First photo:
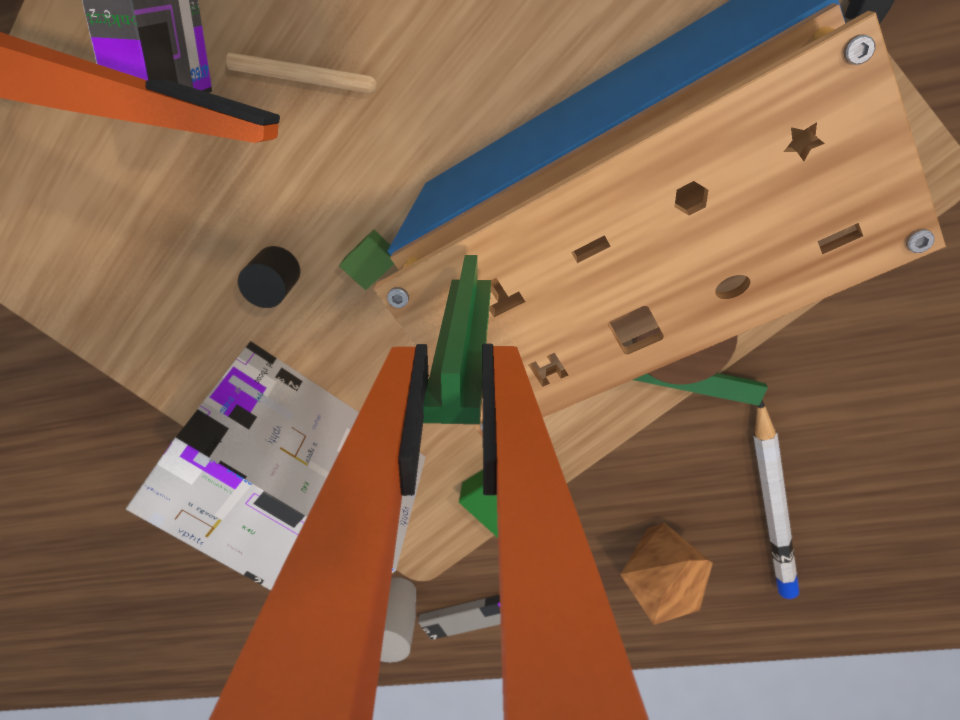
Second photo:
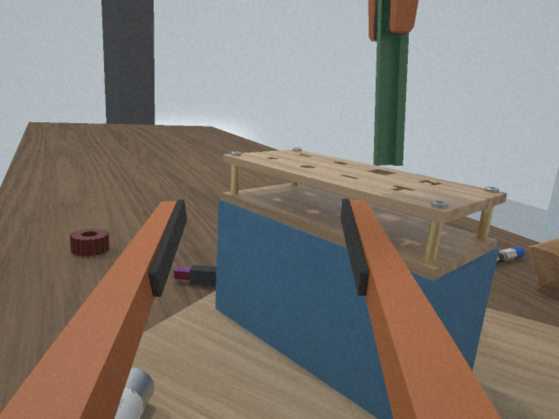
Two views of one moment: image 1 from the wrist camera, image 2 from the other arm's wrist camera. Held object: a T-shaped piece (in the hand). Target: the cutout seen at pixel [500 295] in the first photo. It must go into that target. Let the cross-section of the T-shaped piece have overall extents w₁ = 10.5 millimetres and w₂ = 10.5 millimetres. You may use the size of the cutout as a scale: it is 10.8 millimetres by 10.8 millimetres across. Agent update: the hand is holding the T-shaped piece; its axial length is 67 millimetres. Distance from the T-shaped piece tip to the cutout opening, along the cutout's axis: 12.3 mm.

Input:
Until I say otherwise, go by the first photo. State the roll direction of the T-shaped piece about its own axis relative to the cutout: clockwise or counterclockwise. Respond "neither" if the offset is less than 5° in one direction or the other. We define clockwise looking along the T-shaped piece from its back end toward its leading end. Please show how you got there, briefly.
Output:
Across its leading end, its midline runs from (451, 273) to (490, 274)
Matched to the cutout, that would run from (454, 283) to (488, 264)
So it's rolled about 31° clockwise
Final answer: clockwise
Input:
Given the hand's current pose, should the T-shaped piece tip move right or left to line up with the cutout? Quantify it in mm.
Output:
9.2 mm right
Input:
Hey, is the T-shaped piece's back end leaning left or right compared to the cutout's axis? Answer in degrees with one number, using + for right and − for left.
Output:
+2
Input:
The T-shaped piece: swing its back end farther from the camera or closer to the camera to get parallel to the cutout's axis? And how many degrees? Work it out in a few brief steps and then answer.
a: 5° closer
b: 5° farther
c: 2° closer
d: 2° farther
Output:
If it were straight, the T-shaped piece would be seen about 25° from end-on
It's seen about 20° from end-on
Its back end leans 25 - 20 = 5° closer to the camera, so its leading end points farther from the camera
Final answer: b
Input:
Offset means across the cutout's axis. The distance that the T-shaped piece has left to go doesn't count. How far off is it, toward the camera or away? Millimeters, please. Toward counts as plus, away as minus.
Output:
+10.5 mm
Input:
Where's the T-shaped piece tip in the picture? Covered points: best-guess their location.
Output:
(471, 273)
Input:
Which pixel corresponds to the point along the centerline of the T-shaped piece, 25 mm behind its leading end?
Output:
(465, 309)
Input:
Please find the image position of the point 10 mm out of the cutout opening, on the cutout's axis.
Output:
(497, 310)
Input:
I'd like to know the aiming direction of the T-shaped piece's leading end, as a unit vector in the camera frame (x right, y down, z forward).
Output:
[0.04, -0.45, 0.89]
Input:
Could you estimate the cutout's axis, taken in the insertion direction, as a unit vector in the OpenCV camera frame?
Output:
[0.10, -0.52, 0.85]
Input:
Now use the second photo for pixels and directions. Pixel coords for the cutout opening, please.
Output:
(399, 188)
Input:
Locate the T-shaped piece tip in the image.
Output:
(386, 164)
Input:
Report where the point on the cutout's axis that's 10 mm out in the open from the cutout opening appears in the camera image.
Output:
(402, 167)
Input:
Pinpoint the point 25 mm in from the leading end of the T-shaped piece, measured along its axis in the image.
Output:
(388, 105)
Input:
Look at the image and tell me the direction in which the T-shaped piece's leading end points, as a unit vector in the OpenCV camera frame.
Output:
[0.02, 0.97, 0.24]
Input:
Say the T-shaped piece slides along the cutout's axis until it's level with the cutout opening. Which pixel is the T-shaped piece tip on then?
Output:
(382, 192)
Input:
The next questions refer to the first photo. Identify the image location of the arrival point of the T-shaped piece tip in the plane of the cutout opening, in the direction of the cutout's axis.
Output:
(476, 255)
